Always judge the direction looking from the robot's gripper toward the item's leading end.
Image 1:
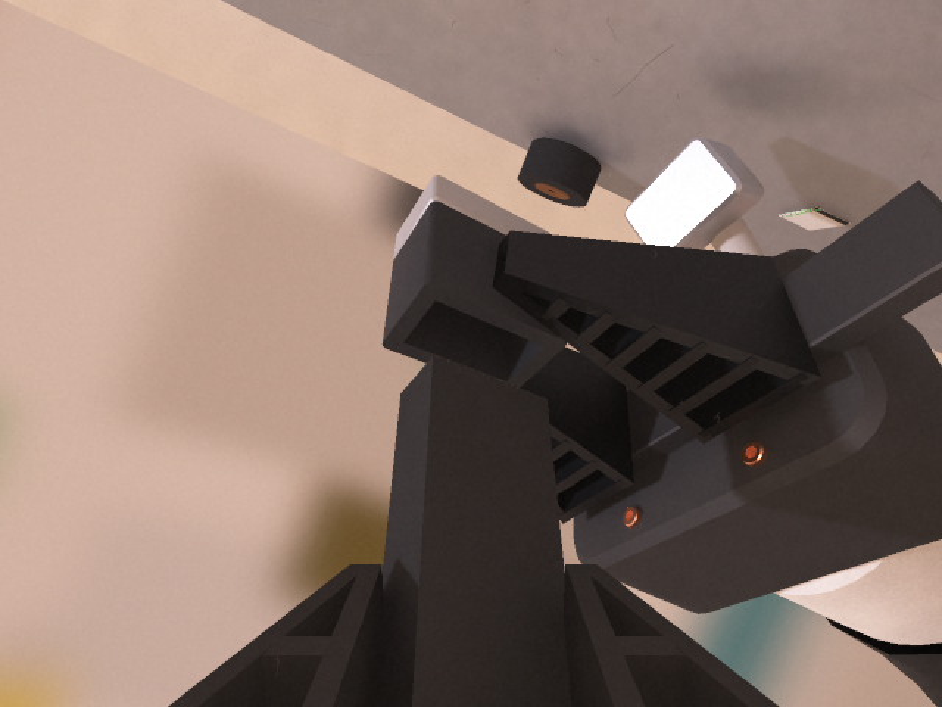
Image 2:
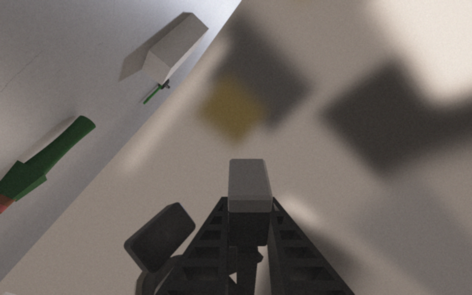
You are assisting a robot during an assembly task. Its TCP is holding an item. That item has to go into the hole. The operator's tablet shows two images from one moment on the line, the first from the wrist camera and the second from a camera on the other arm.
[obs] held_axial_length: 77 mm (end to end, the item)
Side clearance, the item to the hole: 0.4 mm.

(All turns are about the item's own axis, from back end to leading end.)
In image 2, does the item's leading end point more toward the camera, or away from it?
toward
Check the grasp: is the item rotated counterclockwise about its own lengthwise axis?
no
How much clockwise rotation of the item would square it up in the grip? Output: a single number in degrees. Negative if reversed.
-31.2
